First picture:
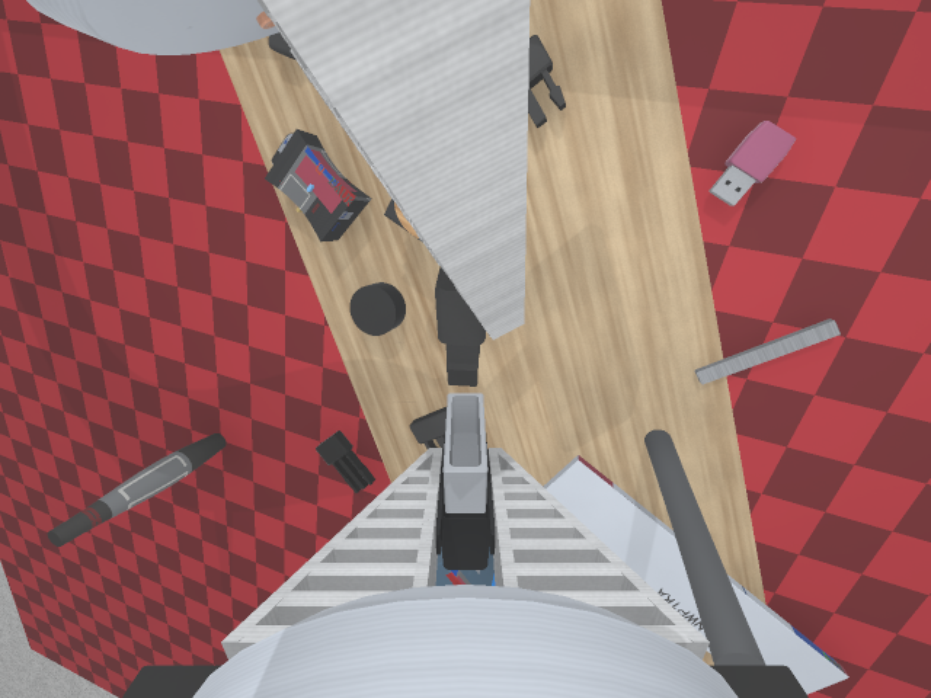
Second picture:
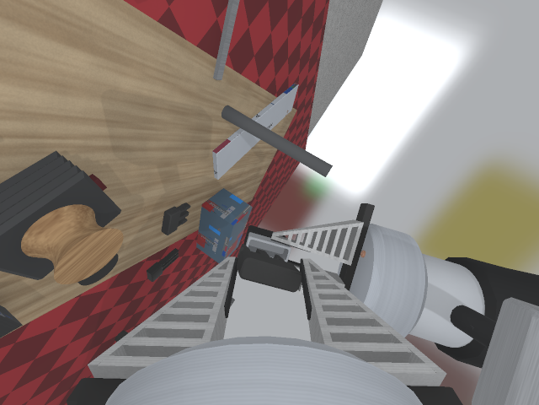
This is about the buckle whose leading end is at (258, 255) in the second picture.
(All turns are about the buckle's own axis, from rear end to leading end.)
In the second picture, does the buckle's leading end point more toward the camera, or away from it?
Away
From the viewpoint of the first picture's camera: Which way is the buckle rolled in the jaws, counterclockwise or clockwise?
Clockwise
